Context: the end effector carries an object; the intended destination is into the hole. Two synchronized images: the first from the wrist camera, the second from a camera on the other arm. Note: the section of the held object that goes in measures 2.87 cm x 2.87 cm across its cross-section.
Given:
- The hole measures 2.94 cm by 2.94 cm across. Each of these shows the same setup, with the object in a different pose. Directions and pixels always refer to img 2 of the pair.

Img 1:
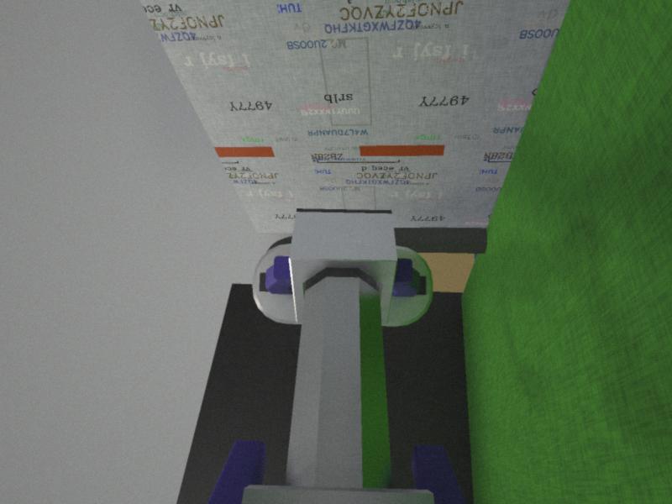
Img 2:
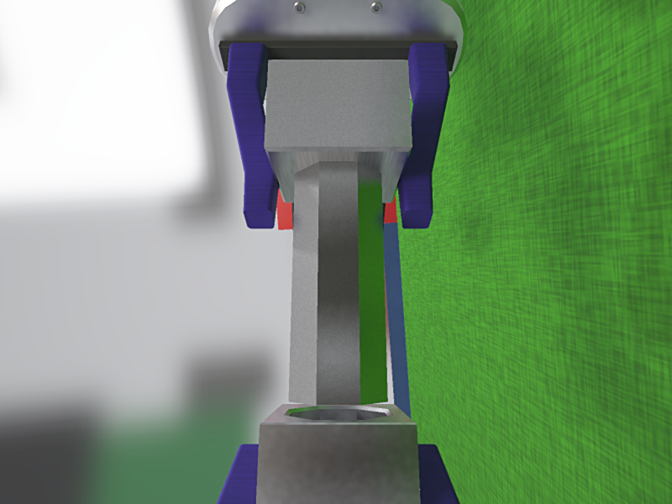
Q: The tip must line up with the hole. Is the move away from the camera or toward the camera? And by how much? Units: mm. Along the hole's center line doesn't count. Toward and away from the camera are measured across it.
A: 0 mm

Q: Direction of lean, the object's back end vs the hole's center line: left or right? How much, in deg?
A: 0 deg

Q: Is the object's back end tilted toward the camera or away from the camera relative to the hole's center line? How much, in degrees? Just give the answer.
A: 0 deg
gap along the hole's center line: 3 mm

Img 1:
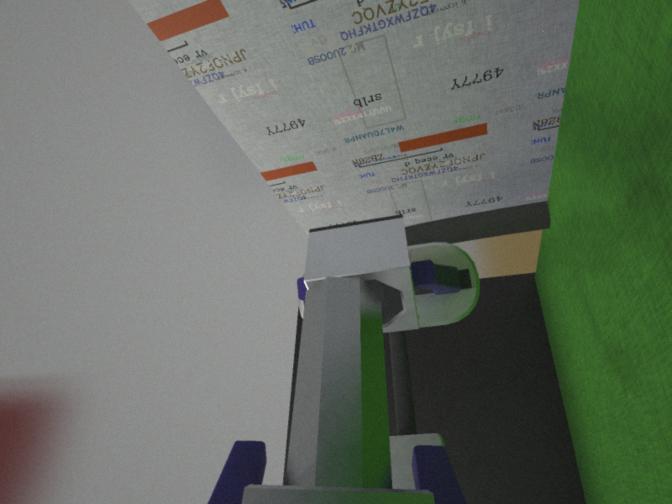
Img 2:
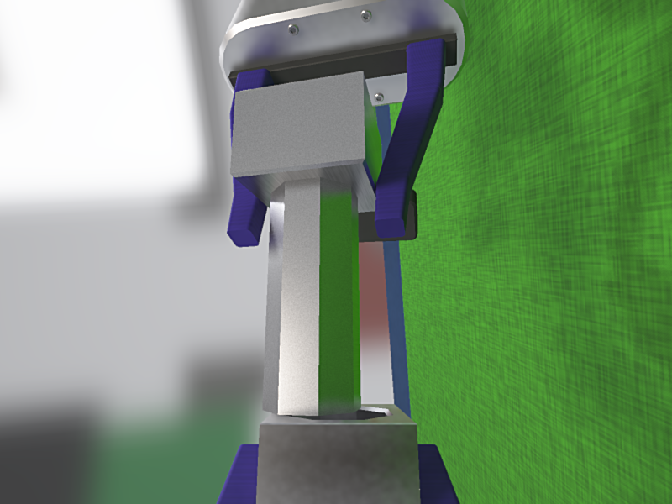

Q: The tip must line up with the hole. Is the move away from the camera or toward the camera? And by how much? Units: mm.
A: 6 mm toward

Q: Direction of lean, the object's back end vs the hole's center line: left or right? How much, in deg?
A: 0 deg

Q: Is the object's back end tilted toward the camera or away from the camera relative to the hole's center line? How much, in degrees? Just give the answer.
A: 0 deg
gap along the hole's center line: 0 mm
